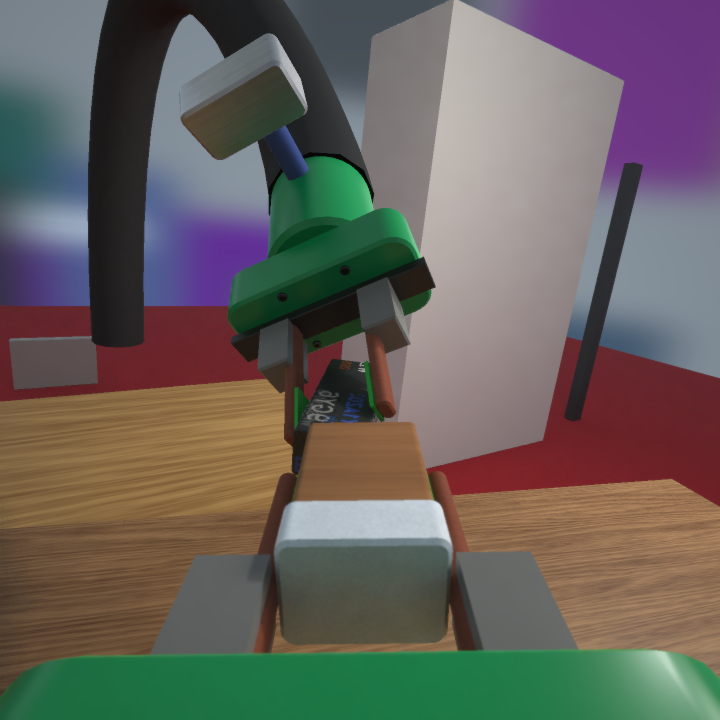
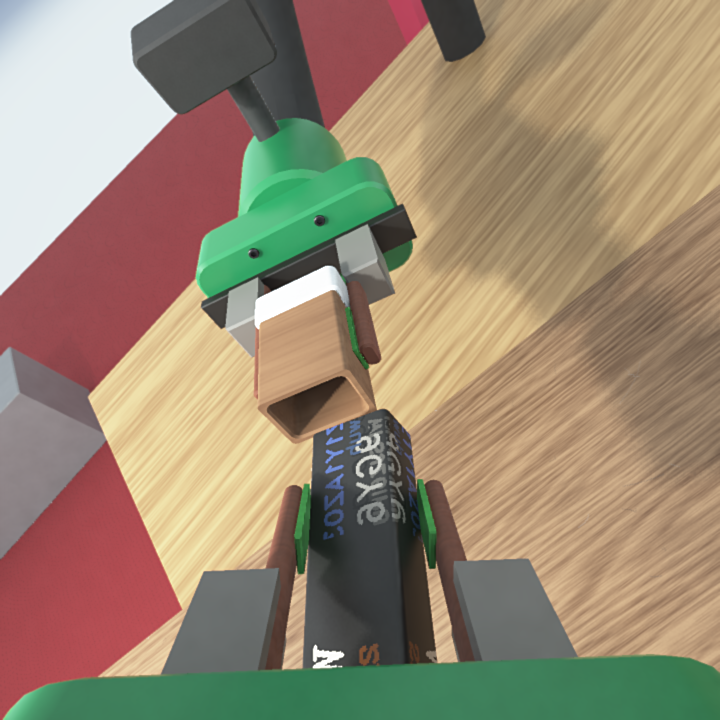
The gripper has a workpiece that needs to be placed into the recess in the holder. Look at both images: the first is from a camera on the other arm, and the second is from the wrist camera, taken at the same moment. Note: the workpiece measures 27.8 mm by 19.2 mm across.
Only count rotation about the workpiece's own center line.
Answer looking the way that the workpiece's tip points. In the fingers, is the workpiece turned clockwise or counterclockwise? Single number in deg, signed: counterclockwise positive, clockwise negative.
29

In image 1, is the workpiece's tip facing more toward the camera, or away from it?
toward

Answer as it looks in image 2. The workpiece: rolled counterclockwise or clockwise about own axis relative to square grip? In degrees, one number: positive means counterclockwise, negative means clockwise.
29

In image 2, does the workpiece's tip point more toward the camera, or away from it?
away

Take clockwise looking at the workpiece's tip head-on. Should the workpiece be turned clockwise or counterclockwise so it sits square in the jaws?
counterclockwise
